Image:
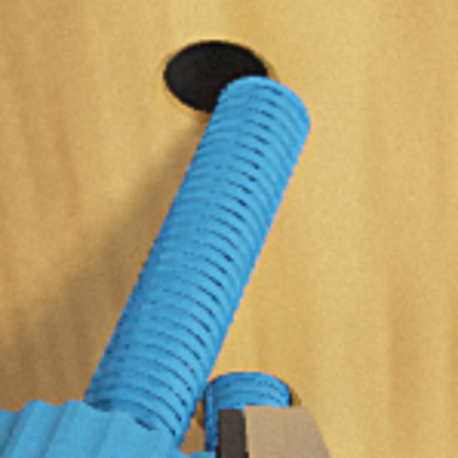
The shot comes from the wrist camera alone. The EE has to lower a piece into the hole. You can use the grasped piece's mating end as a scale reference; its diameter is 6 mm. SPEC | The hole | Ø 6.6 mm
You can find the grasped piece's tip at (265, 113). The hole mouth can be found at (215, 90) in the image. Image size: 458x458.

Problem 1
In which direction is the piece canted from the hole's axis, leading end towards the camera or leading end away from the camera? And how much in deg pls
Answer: away, 1°
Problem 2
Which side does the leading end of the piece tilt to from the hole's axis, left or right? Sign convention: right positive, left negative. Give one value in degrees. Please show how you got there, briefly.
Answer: Leading end at (265, 113)
20 mm back along its center line: (165, 344)
If it were straight, that would be at (259, 361)
The difference has a component of 94.2 px left
At about 18.03 px/mm, that's 94.2 / 18.03 = 5.2 mm
Its back end leans asin(5.2 / 20) = 15° that way, so its leading end points right
Final answer: 15
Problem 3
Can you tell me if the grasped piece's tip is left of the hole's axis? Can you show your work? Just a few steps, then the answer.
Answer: Leading end at (265, 113), hole at (215, 90)
Gap along the axis ≈ 1.7 mm
Pushed straight in, it lands at (265, 94)
Its miss has a component of 50.2 px right
Scale that way ≈ 16.45 px/mm
Offset = 50.2 / 16.45 = 3.1 mm
Final answer: no
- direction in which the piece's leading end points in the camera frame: [0.28, -0.76, 0.58]
